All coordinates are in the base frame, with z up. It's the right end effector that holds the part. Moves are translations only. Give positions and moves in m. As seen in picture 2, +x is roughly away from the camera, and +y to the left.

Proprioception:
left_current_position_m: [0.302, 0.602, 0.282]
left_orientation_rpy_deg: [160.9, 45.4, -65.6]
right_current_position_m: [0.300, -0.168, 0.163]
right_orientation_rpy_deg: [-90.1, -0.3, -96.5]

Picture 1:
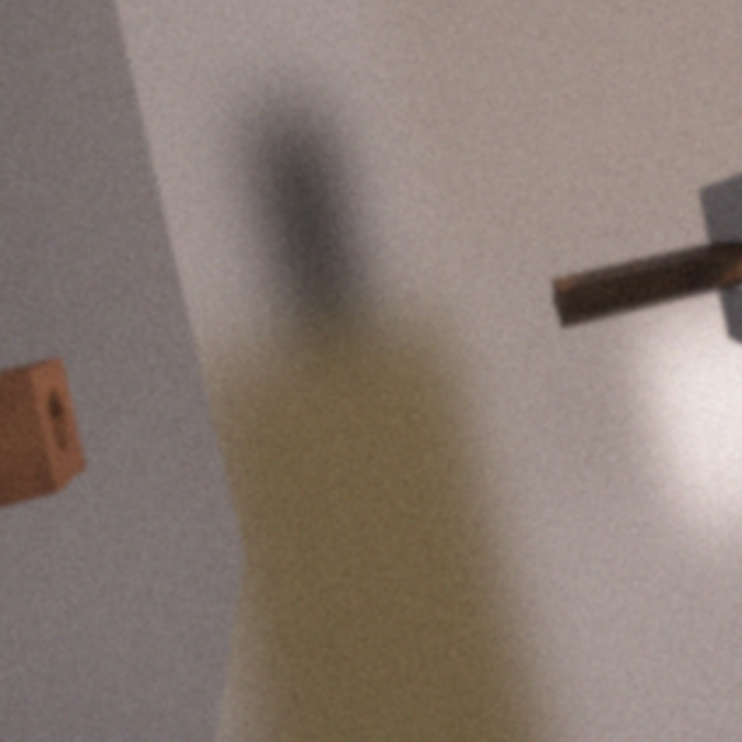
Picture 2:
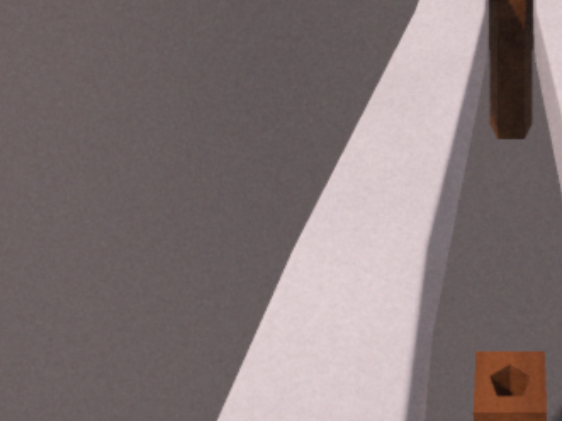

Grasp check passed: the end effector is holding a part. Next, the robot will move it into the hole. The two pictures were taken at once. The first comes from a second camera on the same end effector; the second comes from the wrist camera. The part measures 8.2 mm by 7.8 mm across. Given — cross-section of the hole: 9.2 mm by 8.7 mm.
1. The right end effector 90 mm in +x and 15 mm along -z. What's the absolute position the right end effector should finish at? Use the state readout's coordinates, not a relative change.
[0.390, -0.168, 0.148]
